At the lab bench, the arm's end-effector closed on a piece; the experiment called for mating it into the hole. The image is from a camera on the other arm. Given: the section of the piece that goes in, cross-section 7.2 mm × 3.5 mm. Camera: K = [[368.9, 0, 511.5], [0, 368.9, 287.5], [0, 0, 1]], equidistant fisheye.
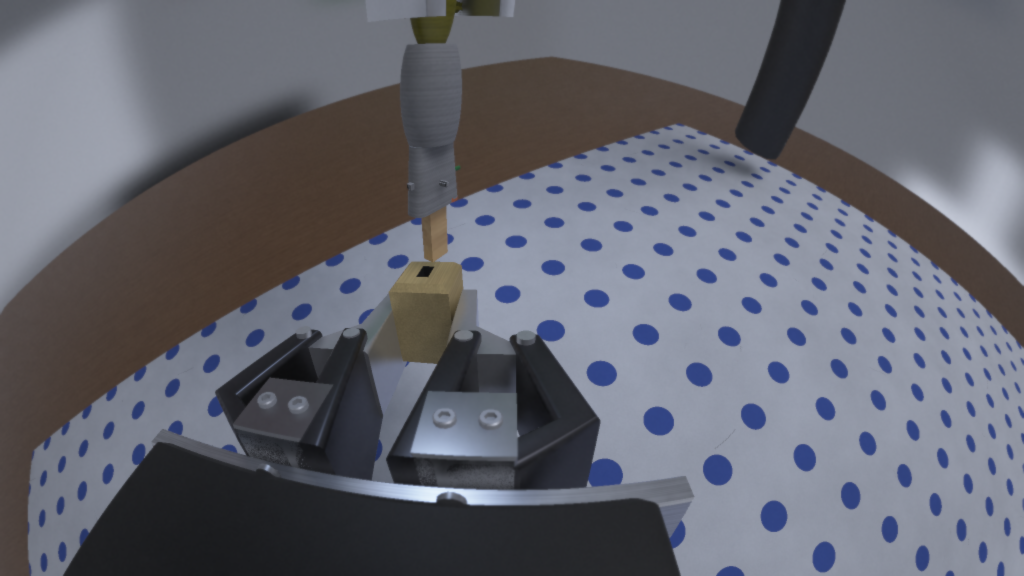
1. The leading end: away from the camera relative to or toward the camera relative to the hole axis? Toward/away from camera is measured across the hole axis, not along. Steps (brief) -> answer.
Leading end at x=436, y=255, hole at x=425, y=271
Gap along the axis ≈ 4.3 mm
Pushed straight in, it lands at x=437, y=268
Its miss has a component of 1.7 px away from the camera
Scale that way ≈ 1.36 px/mm
Offset = 1.7 / 1.36 = 1.2 mm
Answer: away
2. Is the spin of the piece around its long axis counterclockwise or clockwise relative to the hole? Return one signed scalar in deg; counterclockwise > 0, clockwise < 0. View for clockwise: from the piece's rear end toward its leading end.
-26
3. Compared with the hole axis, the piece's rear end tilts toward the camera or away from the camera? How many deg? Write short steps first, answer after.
If it were straight, the piece would be seen about 67° from end-on
It's seen about 58° from end-on
Its rear end leans 67 - 58 = 9° toward the camera, so its leading end points away from the camera
Answer: toward, 9°
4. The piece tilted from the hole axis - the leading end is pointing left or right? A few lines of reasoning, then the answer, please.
Leading end at x=436, y=255
50 mm back along its center line: x=431, y=88
If it were straight, that would be at x=424, y=88
The difference has a component of 6.1 px right
At about 3.83 px/mm, that's 6.1 / 3.83 = 1.6 mm
Its rear end leans asin(1.6 / 50) = 2° that way, so its leading end points left
Answer: left
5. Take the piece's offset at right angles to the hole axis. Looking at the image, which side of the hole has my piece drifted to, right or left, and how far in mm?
Right, 3.8 mm
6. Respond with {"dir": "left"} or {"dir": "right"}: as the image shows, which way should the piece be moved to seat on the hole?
{"dir": "left"}
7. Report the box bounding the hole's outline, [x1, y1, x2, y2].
[416, 266, 434, 277]
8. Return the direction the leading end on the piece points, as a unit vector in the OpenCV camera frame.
[-0.06, 0.80, 0.60]
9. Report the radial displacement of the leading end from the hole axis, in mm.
4.0 mm
